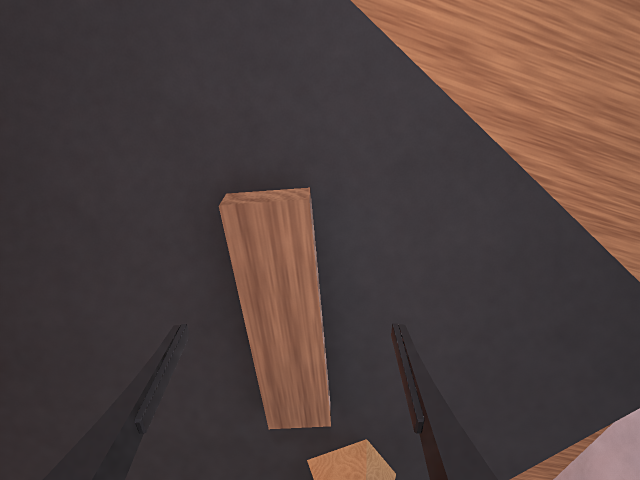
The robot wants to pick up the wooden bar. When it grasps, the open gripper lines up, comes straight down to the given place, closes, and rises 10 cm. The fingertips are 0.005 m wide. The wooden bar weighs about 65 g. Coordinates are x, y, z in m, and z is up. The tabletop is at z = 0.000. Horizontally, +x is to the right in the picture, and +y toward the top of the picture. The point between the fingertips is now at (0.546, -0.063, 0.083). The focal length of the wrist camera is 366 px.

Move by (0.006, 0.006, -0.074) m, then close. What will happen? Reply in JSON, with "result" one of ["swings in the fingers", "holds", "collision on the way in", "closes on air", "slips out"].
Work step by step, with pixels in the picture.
Open fingertips: (247, 216) and (379, 215)
Their height above the table: 0.008 m
Way in: a finger hits the wooden bar at (242, 227).
Answer: {"result": "collision on the way in"}
